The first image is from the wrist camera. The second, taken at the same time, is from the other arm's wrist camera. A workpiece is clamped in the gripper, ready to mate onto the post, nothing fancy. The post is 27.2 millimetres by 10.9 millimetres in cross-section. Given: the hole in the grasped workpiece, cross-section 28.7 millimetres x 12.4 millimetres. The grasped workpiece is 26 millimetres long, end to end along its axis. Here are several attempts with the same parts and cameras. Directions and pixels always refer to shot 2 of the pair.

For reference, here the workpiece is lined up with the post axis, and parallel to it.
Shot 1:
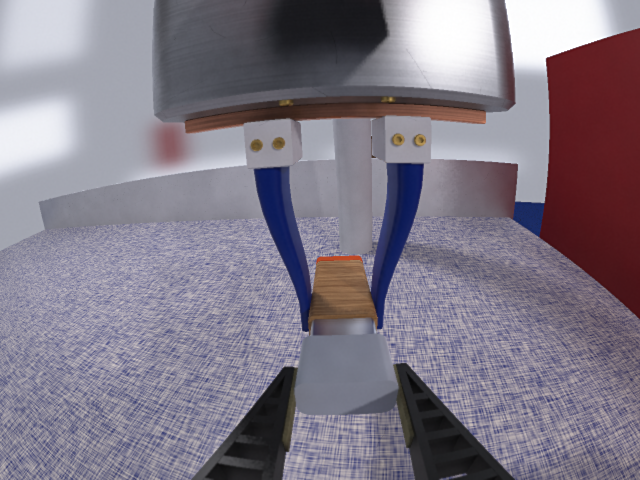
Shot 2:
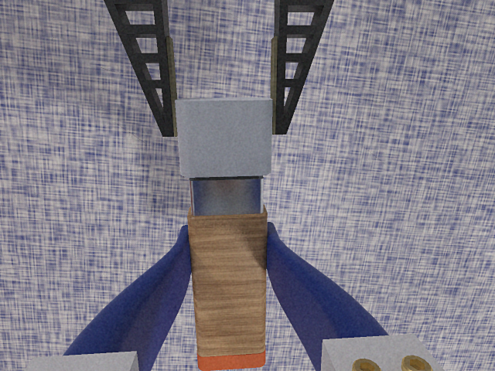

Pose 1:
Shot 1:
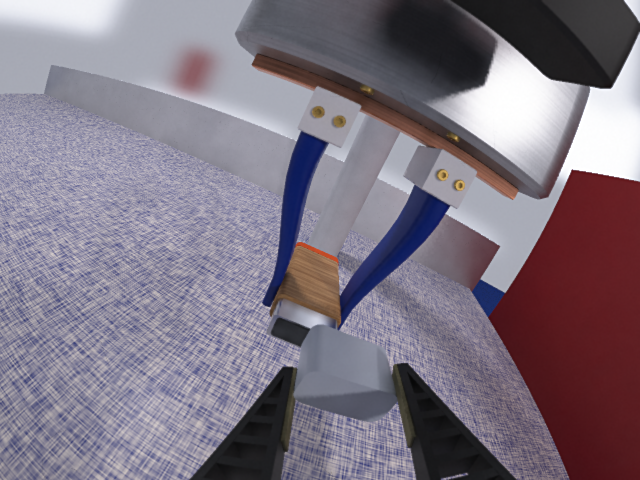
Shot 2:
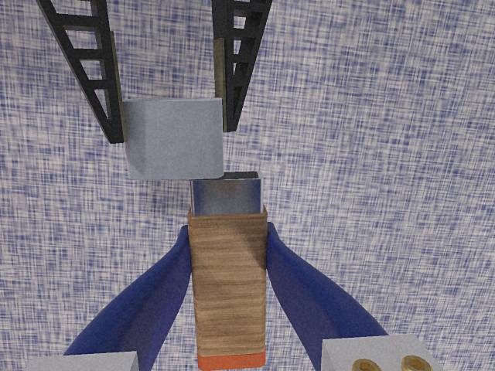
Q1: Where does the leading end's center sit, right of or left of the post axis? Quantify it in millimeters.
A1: 17.4 mm left

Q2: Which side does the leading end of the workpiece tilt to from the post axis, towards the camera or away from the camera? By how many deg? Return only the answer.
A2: 0°

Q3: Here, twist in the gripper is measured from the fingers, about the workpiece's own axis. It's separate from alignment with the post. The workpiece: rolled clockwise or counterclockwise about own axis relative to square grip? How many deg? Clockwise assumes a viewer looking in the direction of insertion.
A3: 28° clockwise

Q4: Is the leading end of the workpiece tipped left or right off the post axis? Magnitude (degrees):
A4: 0°

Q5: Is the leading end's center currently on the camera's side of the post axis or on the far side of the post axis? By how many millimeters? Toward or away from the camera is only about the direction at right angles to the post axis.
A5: 1.2 mm to the camera's side

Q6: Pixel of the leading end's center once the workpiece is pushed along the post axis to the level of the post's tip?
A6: (179, 178)

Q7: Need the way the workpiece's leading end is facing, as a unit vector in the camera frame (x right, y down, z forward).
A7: [0.01, 0.95, 0.32]

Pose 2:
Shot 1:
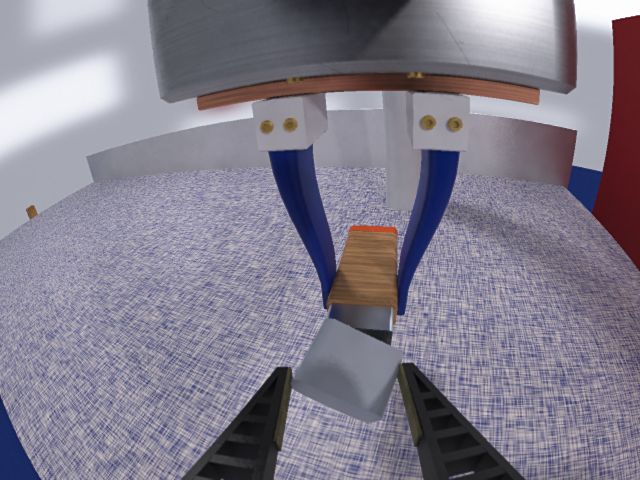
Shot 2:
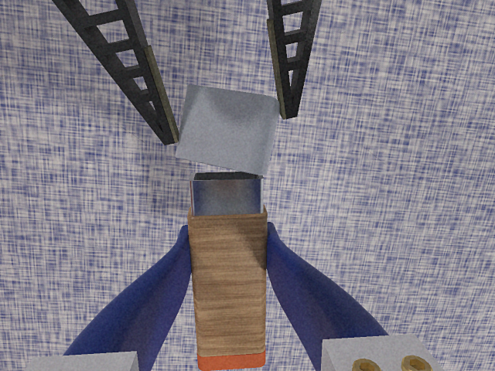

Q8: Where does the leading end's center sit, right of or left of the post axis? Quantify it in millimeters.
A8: 1.8 mm left

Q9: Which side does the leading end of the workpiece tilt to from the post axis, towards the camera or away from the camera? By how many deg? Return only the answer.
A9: 12° towards

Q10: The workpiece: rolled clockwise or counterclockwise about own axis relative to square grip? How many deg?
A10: 17° clockwise

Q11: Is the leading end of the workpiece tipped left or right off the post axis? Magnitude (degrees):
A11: 12° left

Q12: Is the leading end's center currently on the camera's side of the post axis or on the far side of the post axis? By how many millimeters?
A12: 1.7 mm to the camera's side

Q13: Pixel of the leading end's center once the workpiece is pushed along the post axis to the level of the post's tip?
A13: (221, 177)

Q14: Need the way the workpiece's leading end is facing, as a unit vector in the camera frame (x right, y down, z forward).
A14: [-0.19, 0.98, 0.10]

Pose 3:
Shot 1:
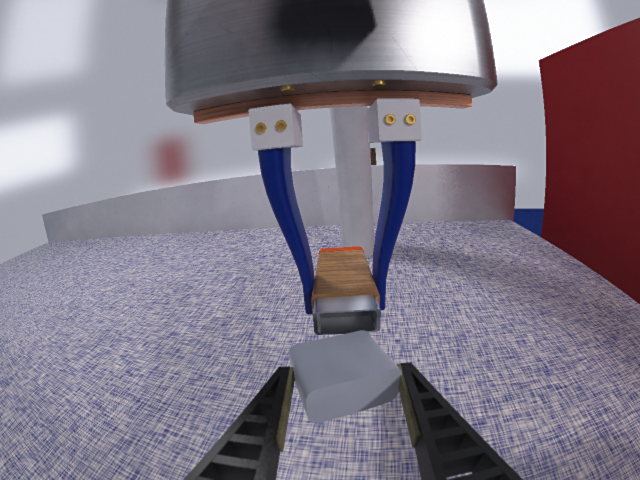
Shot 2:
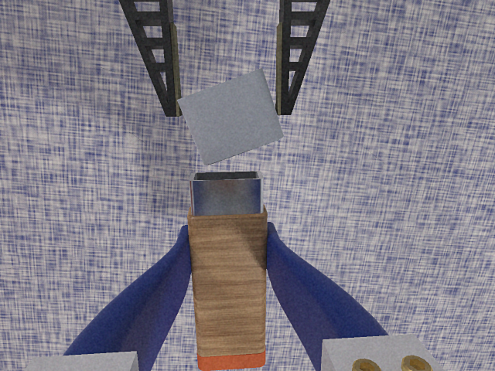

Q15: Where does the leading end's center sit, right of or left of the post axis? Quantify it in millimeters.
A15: 6.7 mm right

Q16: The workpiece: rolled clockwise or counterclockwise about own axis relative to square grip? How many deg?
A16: 0°

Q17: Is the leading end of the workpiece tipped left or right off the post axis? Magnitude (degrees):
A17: 19° right

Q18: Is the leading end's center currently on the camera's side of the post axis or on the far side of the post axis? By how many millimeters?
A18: 9.5 mm to the far side

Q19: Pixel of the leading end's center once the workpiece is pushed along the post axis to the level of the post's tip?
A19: (243, 168)

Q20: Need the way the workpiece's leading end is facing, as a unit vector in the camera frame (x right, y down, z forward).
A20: [0.33, 0.89, 0.31]

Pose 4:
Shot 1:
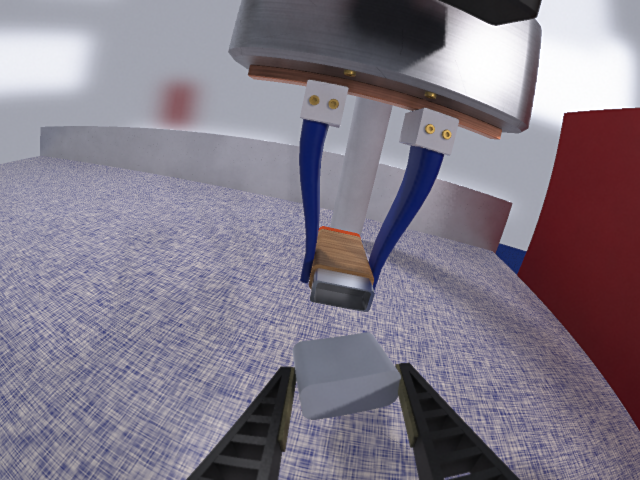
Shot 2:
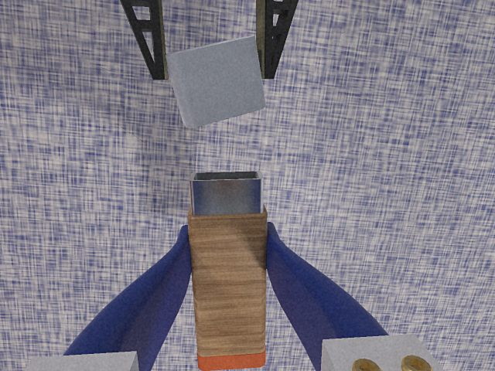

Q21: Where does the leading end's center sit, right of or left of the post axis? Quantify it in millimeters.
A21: 0.1 mm left

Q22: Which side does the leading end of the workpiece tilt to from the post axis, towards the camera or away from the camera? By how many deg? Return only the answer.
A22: 8° away

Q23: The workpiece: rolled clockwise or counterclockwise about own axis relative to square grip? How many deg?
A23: 0°

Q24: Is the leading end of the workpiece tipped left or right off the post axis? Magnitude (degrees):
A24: 11° right

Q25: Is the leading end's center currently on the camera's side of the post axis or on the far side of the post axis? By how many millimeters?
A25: 15.2 mm to the far side

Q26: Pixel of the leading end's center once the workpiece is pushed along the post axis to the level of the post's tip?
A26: (225, 165)

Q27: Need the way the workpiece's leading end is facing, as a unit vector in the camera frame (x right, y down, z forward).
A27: [0.18, 0.87, 0.45]
